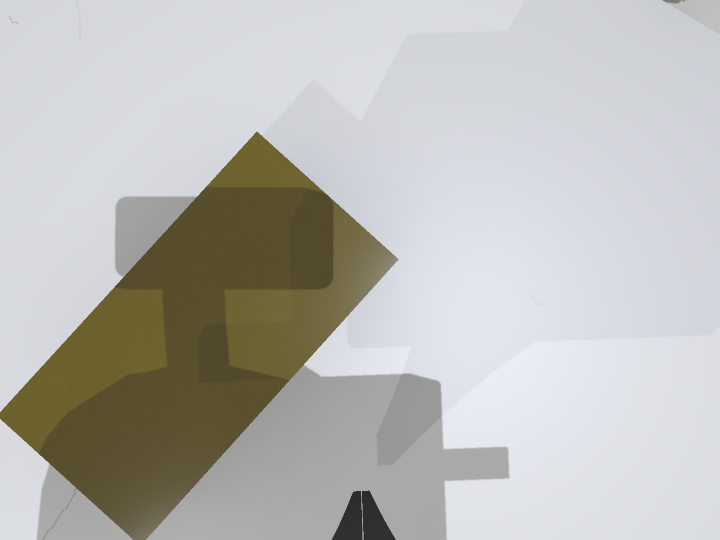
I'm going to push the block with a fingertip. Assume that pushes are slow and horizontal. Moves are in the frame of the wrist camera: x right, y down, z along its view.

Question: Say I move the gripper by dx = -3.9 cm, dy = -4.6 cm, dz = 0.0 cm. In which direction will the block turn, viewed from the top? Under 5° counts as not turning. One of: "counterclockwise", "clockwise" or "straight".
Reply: straight

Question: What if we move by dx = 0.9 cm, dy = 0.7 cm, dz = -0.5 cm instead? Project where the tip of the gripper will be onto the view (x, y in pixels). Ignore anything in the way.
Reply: (395, 538)

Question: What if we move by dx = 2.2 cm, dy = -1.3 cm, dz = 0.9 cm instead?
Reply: (437, 445)

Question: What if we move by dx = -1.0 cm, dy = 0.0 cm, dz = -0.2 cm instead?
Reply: (324, 508)
